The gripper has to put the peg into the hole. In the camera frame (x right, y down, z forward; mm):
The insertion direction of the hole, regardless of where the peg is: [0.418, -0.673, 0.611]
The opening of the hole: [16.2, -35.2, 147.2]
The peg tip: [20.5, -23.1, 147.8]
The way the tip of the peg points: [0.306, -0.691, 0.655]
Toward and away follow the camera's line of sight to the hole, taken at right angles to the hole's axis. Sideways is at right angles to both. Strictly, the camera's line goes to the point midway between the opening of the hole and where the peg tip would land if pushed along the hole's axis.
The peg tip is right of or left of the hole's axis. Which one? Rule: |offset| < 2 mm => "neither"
Right

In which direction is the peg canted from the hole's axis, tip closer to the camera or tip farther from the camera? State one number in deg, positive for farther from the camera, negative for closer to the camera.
4

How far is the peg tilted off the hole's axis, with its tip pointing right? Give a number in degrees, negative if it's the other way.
-6

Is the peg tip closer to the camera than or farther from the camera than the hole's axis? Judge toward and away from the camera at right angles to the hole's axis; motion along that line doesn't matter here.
Farther
